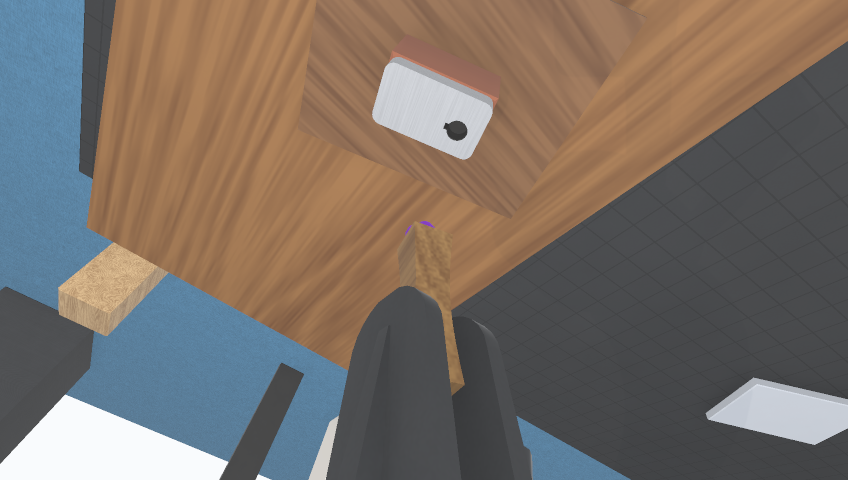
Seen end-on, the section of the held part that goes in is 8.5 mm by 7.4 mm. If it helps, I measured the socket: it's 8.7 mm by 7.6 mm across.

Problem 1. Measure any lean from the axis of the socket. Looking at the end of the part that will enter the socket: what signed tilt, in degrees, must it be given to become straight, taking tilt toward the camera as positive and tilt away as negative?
-1.7°
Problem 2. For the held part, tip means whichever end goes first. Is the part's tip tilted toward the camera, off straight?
Yes.
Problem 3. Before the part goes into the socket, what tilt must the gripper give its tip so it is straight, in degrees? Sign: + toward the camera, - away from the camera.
-1.7°
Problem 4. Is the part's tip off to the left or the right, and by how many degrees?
The left, 11.0°
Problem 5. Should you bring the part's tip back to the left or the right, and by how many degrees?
The right, 11.0°
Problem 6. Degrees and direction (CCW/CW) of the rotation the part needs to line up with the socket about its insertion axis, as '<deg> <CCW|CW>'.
5.4 CCW
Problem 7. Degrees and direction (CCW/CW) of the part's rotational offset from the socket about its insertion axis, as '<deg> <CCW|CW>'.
5.4 CW
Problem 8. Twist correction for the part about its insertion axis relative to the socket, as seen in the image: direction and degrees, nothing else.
counterclockwise 5.4°
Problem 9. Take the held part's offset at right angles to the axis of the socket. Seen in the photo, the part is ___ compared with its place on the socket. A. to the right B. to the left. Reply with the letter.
B
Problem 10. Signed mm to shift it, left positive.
-1.4 mm
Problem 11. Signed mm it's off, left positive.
1.4 mm
